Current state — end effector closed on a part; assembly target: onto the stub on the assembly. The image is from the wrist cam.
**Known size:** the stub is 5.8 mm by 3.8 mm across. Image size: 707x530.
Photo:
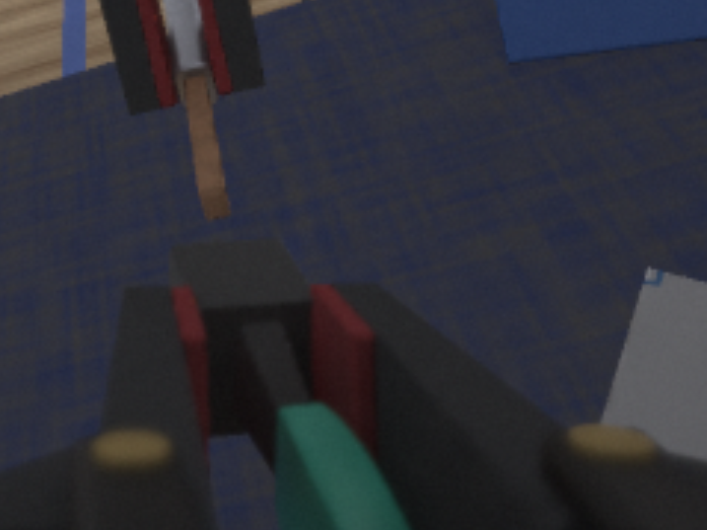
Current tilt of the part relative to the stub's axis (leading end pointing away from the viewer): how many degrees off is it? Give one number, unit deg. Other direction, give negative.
12

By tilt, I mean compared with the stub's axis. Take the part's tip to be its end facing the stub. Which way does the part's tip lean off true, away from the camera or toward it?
Away

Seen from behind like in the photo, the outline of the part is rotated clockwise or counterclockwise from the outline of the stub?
clockwise

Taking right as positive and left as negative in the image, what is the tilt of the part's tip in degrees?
-10°

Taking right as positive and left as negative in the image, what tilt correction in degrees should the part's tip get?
10°

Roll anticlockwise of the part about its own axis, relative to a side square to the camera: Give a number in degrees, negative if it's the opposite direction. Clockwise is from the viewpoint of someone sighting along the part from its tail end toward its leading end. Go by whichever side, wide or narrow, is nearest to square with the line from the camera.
-24

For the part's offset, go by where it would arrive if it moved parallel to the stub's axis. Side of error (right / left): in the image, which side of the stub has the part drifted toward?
Left

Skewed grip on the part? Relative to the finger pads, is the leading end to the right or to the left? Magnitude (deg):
8° left
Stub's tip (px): [215, 207]
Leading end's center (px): [224, 299]
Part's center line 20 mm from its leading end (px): [268, 391]
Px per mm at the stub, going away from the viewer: 5.5
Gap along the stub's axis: 17.4 mm
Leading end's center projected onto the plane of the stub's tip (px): [211, 214]
